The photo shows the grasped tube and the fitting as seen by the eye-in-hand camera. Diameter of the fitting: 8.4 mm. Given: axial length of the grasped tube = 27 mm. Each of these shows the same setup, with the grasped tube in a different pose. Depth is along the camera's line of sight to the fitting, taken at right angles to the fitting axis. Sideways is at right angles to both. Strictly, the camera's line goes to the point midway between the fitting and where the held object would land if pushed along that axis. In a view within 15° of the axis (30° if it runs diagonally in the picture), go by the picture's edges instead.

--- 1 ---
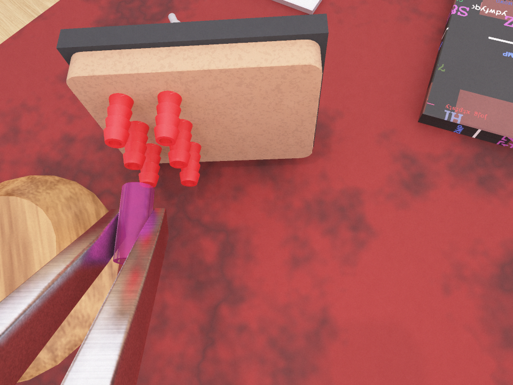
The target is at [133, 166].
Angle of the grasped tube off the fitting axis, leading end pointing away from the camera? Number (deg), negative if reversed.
0

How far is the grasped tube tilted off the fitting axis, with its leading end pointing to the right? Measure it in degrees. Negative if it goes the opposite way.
0

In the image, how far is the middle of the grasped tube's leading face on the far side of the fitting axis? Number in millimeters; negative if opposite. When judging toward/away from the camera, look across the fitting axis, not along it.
-3.0

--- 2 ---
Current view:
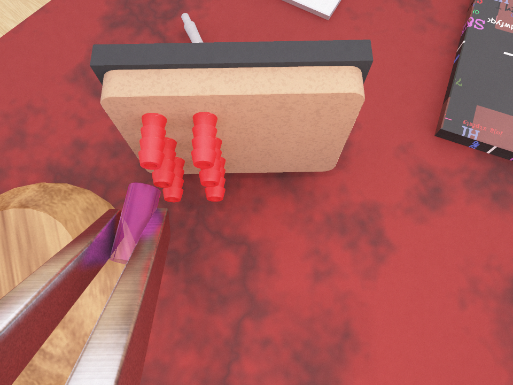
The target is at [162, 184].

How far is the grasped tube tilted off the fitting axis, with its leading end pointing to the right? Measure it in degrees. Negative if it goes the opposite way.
8

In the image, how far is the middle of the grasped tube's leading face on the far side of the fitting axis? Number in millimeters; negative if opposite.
-0.7

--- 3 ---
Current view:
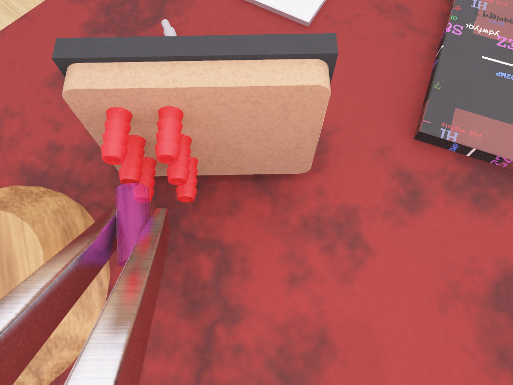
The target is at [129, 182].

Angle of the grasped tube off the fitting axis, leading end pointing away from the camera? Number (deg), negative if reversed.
-1

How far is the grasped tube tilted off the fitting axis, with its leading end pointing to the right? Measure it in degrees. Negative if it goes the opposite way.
-8

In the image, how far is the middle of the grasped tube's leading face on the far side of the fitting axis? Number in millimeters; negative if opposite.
0.7

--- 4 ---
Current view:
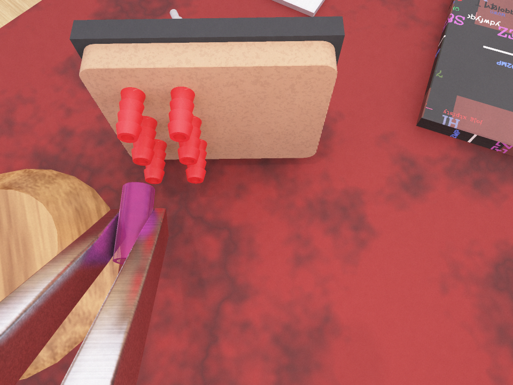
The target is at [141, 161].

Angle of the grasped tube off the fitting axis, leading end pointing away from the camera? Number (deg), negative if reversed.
0

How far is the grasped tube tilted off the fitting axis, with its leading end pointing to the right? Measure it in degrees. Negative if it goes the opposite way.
0

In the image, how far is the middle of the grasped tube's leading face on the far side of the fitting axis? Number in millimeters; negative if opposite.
0.0

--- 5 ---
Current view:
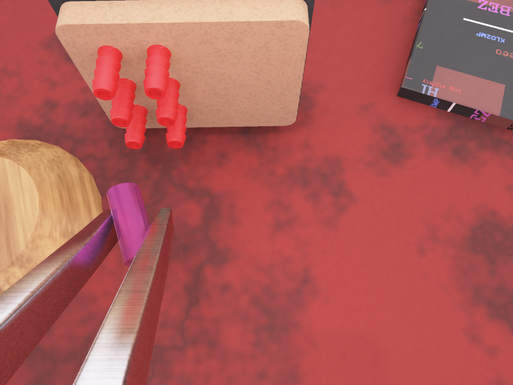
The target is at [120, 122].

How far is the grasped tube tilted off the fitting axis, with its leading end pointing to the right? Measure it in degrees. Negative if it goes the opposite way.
-19

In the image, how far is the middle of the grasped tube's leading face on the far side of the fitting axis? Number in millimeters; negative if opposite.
2.4

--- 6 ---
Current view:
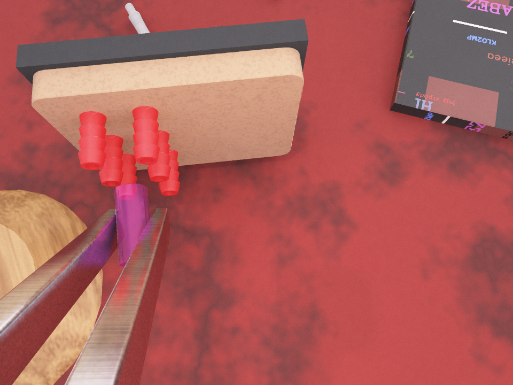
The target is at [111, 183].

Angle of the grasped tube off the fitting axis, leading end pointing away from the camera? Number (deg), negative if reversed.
1

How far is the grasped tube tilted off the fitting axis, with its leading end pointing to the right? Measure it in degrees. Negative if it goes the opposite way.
-3

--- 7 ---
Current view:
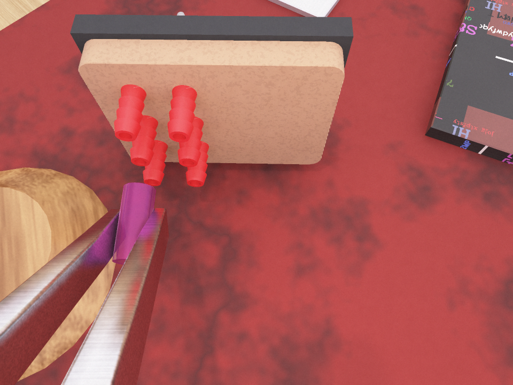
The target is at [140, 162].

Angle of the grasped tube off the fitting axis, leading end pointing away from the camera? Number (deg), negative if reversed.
-3

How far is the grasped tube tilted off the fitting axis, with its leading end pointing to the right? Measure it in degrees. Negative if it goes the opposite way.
-1

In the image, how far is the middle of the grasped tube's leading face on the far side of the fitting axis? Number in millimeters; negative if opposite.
3.7

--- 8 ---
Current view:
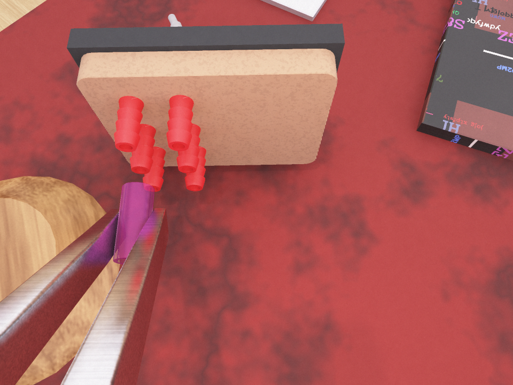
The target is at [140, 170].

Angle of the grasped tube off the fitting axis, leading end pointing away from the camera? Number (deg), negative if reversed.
0

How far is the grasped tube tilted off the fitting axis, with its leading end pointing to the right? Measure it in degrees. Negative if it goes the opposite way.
0

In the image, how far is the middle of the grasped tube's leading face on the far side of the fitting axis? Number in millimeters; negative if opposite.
0.0
